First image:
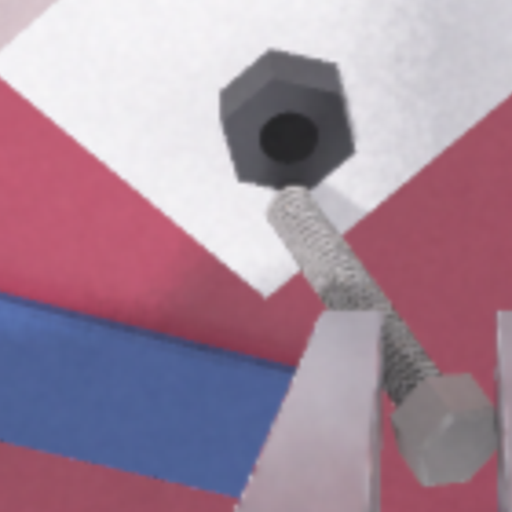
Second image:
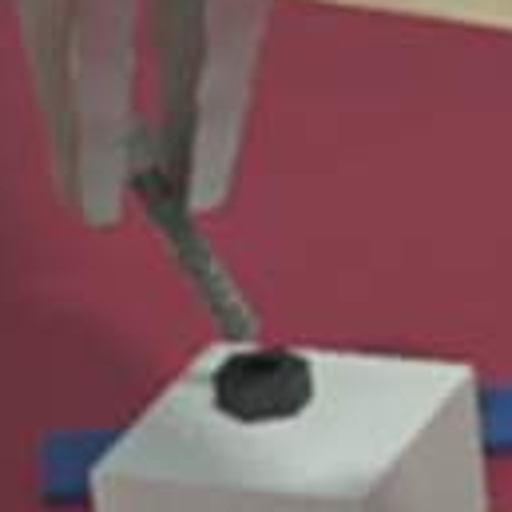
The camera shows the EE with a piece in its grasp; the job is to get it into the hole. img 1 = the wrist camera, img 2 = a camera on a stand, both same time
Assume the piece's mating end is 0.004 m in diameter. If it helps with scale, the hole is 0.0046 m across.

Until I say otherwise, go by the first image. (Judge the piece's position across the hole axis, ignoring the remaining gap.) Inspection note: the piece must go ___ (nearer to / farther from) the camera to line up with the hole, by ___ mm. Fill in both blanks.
Nearer to, 4.9 mm
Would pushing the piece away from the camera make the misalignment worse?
Yes
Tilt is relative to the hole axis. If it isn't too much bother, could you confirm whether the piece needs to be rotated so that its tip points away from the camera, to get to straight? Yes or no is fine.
Yes
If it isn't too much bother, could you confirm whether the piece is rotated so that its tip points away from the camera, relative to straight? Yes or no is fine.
No
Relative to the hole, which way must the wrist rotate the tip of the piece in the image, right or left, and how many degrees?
Right, 21 degrees
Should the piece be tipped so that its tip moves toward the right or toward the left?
Its tip should move toward the right.
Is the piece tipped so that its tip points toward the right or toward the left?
Its tip points toward the left.
